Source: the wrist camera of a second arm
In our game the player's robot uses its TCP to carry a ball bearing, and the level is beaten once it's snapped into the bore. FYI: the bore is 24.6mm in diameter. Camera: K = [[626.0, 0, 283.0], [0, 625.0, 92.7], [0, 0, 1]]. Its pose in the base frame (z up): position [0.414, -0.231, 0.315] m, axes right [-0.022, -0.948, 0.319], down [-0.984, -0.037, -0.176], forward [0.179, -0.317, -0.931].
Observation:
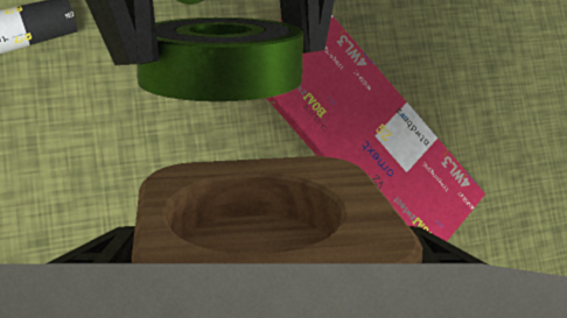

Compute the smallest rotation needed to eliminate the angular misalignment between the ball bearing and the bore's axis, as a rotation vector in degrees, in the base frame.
[0, 0, 0]
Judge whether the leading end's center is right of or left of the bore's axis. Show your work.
Leading end at x=220, y=79, bore at x=255, y=207
Gap along the axis ≈ 16.9 mm
Pushed straight in, it lands at x=222, y=186
Its miss has a component of 32.8 px left
Scale that way ≈ 6.82 px/mm
Offset = 32.8 / 6.82 = 4.8 mm
Answer: Left
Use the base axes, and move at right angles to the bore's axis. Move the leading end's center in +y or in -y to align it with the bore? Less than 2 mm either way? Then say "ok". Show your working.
Move right ≈ 4.8 mm, along [0.00, -0.97, 0.25]
Move away from the camera ≈ -7.5 mm, along [0.43, -0.23, -0.87]
y: 4.8 × -0.97 + -7.5 × -0.23 = -2.9 mm
Answer: -y
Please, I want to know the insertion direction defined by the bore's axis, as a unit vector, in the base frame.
[-0.90, -0.10, -0.42]
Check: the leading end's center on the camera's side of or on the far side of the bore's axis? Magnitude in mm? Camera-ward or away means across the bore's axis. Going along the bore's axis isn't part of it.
Far side, 7.5 mm
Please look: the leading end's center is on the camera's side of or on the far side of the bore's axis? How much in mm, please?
Far side, 7.5 mm
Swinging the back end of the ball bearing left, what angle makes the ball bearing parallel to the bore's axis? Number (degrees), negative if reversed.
0
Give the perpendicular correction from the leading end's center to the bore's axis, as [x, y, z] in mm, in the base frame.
[-3.3, -3.0, 7.7]
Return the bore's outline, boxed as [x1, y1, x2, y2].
[167, 173, 341, 251]
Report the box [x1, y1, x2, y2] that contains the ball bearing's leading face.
[138, 61, 301, 101]
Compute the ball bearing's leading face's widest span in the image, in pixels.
164 px
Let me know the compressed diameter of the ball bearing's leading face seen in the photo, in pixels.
40 px
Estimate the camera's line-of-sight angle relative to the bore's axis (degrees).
64°
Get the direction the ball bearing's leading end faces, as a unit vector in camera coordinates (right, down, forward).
[-0.02, 0.96, 0.27]
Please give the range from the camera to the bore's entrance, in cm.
9.0 cm
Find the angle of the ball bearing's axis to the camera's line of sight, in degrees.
76°
